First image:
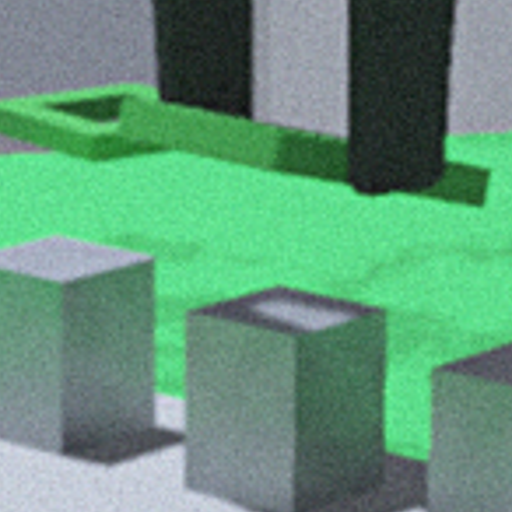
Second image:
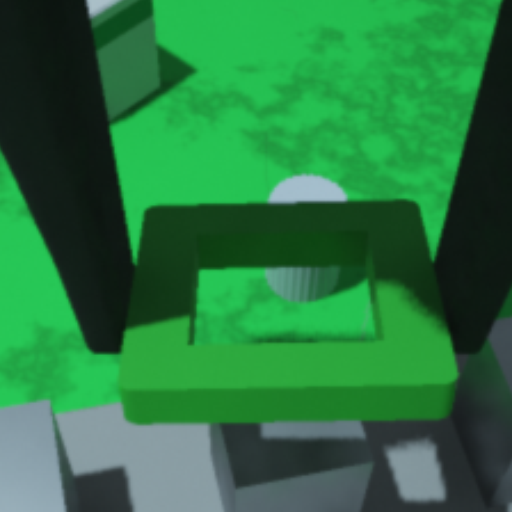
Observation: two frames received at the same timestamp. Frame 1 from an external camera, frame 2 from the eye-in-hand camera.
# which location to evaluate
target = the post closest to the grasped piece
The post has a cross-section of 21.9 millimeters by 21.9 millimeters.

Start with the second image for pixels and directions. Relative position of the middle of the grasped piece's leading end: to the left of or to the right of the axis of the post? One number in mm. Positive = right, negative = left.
-1.9
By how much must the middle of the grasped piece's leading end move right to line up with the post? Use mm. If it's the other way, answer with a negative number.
1.9
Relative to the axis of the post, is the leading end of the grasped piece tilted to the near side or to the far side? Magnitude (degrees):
14.4° to the near side
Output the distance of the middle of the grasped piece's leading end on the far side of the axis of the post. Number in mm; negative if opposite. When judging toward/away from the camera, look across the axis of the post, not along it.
3.2
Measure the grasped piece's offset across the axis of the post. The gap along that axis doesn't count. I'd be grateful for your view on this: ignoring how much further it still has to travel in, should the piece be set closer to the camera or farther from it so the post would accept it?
closer
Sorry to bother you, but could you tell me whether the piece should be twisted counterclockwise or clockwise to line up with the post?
Counterclockwise
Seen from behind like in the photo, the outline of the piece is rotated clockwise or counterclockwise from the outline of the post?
clockwise
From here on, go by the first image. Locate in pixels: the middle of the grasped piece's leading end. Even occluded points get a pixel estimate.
(300, 173)
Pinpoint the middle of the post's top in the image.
(286, 309)
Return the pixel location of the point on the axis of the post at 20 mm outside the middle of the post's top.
(288, 181)
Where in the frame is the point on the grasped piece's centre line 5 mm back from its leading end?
(306, 140)
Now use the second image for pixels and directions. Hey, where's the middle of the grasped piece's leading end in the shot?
(284, 319)
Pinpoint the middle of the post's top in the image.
(288, 415)
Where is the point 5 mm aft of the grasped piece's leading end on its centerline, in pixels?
(283, 291)
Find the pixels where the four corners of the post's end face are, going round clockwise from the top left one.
(206, 371), (336, 348), (374, 461), (235, 489)
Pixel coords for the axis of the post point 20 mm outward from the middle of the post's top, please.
(295, 341)
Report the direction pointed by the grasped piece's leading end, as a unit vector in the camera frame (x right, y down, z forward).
[0.03, 0.70, 0.71]
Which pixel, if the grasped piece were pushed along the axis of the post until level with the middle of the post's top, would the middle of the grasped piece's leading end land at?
(277, 397)
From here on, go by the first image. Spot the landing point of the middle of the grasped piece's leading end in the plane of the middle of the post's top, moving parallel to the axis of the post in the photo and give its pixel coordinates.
(298, 304)
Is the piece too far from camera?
Yes
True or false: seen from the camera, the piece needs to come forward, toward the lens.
True
